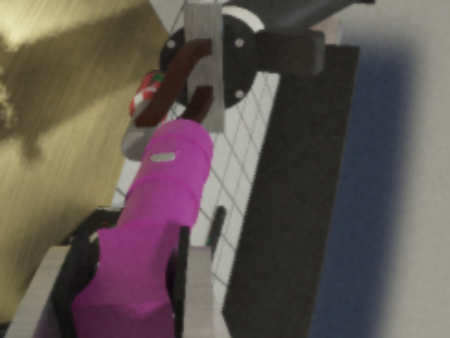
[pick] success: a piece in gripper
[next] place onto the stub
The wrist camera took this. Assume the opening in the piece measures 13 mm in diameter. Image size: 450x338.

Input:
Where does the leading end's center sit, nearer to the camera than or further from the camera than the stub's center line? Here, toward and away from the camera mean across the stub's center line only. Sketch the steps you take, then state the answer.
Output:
Leading end at [181, 148], stub at [136, 147]
Gap along the axis ≈ 11.3 mm
Pushed straight on, it lands at [182, 138]
Its miss has a component of 17.2 px nearer to the camera
Scale that way ≈ 2.44 px/mm
Offset = 17.2 / 2.44 = 7.0 mm
Answer: nearer

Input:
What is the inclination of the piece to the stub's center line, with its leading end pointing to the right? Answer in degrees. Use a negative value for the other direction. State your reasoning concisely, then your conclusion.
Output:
Leading end at [181, 148]
50 mm back along its center line: [158, 217]
If it were straight, that would be at [176, 215]
The difference has a component of 17.6 px to the left
At about 3.77 px/mm, that's 17.6 / 3.77 = 4.7 mm
Its rear end leans asin(4.7 / 50) = 5° that way, so its leading end points to the right
Answer: 5

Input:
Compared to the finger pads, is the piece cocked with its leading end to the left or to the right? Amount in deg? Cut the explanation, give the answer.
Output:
right, 4°

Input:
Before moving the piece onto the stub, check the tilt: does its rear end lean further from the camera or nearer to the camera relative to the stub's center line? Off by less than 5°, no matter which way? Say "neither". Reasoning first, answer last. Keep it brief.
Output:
If it were straight, the piece would be seen about 21° from end-on
It's seen about 22° from end-on
Its rear end leans 22 - 21 = 1° further from the camera, so its leading end points nearer to the camera
Answer: neither

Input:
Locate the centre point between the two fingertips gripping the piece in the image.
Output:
[137, 270]

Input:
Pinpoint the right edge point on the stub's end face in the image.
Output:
[149, 149]

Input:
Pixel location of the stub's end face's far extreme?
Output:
[134, 159]
